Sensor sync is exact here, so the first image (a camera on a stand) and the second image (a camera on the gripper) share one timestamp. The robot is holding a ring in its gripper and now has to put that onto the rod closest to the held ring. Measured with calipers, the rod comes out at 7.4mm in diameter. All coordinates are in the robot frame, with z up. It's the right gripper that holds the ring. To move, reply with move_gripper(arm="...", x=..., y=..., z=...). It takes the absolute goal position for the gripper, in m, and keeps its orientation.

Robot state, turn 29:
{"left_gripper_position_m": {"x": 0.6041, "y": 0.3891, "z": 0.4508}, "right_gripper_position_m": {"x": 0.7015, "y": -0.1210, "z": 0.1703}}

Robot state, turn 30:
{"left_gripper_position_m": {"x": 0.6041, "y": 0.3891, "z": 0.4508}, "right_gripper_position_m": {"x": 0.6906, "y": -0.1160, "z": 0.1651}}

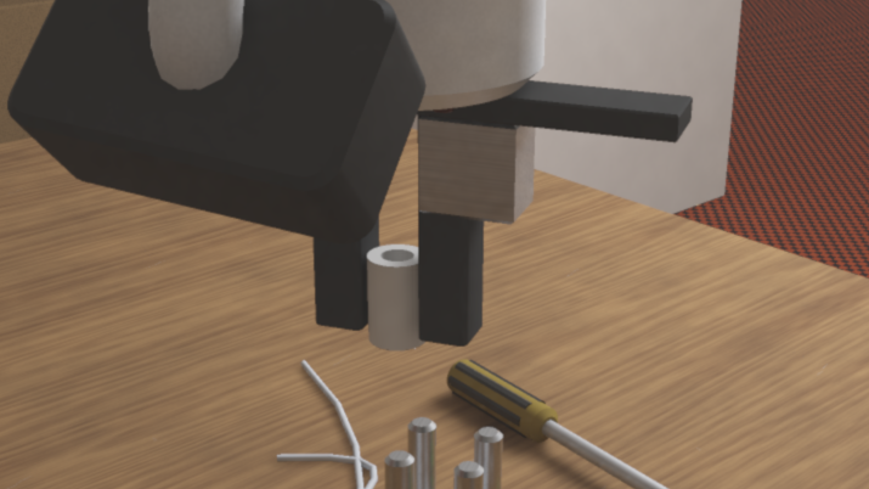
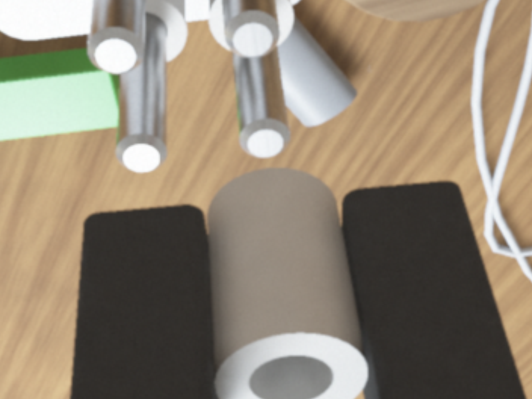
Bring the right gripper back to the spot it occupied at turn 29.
move_gripper(arm="right", x=0.7015, y=-0.1210, z=0.1703)

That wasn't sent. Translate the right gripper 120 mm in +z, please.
move_gripper(arm="right", x=0.6906, y=-0.1160, z=0.2851)
